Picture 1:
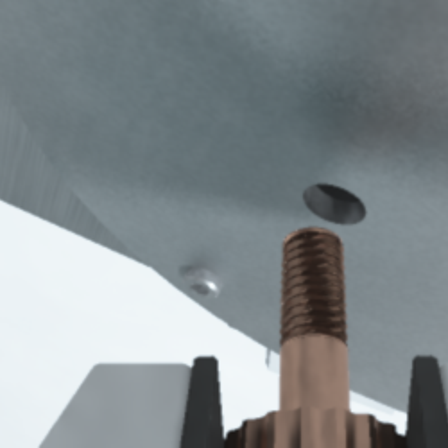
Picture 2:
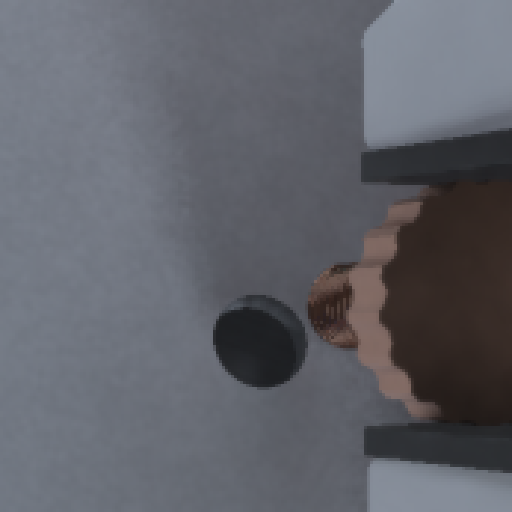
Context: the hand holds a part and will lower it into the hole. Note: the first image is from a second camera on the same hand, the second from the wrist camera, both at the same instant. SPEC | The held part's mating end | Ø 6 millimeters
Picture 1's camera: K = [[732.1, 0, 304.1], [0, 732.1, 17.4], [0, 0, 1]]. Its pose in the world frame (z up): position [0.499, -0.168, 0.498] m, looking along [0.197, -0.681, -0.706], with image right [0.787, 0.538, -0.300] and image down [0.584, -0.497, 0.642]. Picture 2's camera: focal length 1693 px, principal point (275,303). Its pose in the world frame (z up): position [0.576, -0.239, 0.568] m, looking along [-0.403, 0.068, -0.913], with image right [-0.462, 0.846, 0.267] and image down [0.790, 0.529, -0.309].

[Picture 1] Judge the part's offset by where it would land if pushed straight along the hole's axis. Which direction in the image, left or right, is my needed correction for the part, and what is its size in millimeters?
Right, 0.8 mm
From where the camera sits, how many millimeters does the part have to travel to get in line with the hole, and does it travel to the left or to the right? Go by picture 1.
0.8 mm, to the right
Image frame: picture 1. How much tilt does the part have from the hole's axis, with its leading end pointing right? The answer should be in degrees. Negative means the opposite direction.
-17
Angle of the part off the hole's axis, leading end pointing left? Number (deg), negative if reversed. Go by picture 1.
17
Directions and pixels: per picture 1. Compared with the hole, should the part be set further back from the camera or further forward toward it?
Further back
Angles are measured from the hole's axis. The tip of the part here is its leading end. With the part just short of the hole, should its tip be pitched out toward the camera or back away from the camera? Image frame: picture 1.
Out toward the camera
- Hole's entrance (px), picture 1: (334,204)
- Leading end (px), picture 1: (312,243)
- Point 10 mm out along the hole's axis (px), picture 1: (306,289)
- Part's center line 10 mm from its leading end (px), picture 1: (313,345)
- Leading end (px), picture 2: (344,306)
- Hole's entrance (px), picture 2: (260,340)
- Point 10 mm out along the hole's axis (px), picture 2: (299,297)
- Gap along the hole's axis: 7.4 mm
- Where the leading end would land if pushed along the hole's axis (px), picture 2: (314,337)
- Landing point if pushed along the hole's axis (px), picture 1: (333,182)
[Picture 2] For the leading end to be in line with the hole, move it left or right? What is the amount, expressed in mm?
4.1 mm left
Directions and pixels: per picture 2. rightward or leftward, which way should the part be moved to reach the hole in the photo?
leftward
